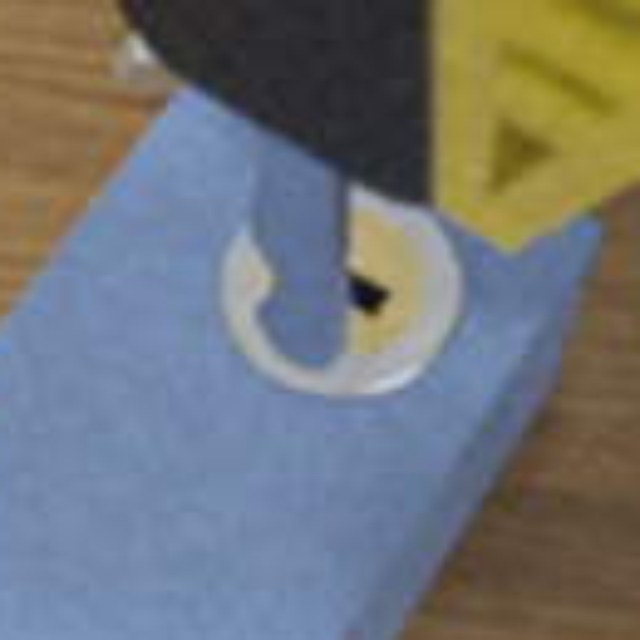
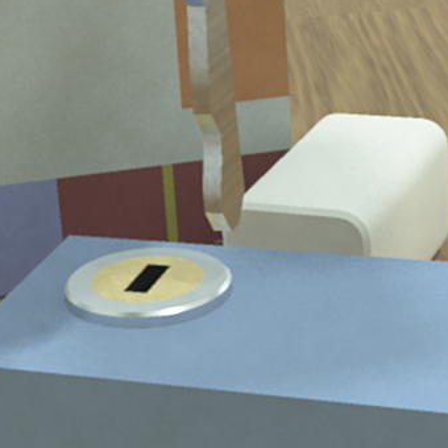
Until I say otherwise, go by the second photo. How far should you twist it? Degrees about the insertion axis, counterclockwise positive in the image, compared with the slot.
+4
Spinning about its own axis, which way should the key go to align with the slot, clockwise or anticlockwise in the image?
It should go anticlockwise.
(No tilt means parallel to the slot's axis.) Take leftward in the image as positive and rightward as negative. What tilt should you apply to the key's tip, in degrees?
2°
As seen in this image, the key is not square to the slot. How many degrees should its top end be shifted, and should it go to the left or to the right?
2 degrees, to the right
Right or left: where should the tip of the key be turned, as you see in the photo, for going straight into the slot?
left
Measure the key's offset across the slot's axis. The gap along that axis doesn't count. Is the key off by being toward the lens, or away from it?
Toward the lens, 1.7 mm.
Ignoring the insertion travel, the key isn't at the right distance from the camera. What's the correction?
Move it farther from the camera.
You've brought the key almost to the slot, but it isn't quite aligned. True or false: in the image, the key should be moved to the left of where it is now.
True
